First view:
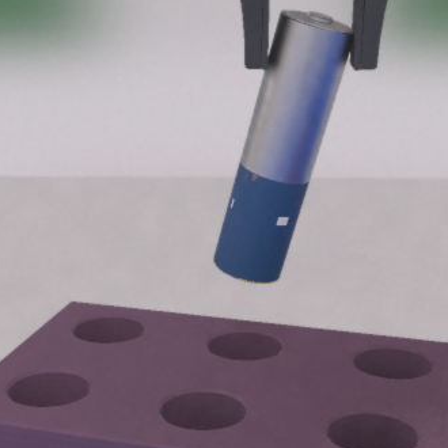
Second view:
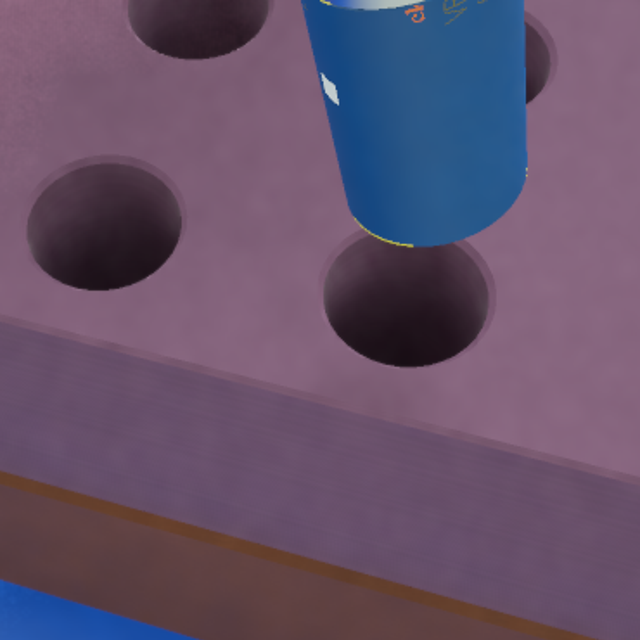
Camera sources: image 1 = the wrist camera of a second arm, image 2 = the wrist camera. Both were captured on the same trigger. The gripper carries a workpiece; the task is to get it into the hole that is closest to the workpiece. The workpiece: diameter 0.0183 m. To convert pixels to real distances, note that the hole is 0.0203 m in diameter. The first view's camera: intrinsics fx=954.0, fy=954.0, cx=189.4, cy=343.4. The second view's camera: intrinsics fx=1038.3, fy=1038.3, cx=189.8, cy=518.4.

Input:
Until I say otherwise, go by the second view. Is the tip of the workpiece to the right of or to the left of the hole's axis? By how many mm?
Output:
0.2 mm right

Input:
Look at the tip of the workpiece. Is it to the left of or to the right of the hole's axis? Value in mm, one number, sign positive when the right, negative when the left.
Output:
0.2

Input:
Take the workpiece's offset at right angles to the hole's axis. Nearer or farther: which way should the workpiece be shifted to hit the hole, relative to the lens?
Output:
Farther

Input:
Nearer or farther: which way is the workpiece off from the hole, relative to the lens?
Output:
Nearer

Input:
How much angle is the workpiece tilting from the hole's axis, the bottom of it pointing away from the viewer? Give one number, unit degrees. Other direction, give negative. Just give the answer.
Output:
-1
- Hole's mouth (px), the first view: [244, 343]
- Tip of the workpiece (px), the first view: [246, 268]
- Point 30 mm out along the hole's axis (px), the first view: [246, 238]
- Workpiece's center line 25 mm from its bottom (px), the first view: [272, 180]
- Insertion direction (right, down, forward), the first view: [0.01, 0.92, 0.40]
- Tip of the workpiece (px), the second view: [434, 179]
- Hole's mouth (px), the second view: [406, 292]
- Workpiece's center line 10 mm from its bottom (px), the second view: [425, 104]
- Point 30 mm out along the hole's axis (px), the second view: [449, 111]
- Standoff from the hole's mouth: 21.3 mm
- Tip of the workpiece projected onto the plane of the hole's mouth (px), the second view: [406, 298]
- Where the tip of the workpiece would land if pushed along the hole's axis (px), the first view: [244, 342]
